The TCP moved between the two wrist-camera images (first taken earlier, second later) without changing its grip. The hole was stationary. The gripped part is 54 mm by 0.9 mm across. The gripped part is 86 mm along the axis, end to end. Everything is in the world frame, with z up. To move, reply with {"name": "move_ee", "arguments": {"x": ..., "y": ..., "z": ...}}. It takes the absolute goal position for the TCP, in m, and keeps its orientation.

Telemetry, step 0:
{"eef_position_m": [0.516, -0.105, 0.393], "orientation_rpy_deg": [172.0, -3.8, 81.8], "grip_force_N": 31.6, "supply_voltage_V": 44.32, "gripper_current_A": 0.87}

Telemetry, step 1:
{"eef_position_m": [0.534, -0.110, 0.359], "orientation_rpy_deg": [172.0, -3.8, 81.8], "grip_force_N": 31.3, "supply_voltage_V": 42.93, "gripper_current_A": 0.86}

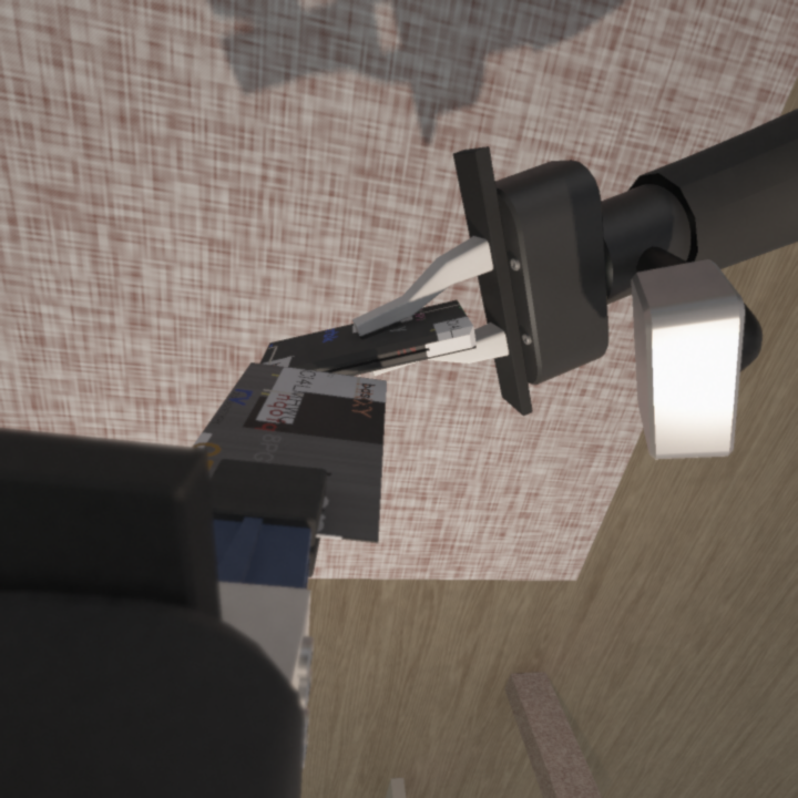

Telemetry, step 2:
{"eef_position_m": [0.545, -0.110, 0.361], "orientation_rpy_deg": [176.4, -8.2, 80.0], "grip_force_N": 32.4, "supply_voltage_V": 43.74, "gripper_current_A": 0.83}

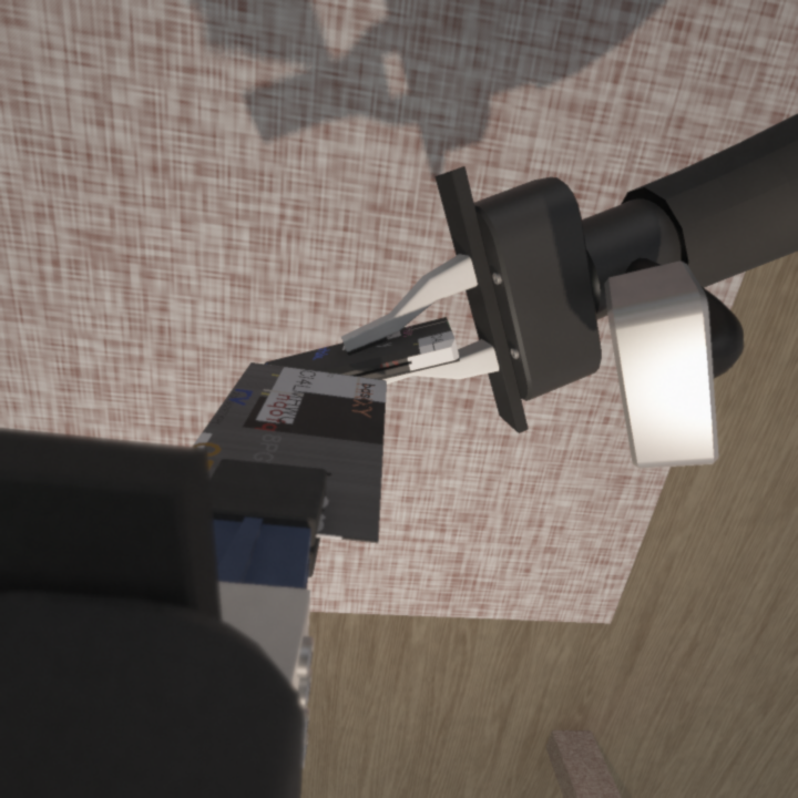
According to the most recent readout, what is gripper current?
0.83 A
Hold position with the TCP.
{"name": "move_ee", "arguments": {"x": 0.545, "y": -0.110, "z": 0.361}}
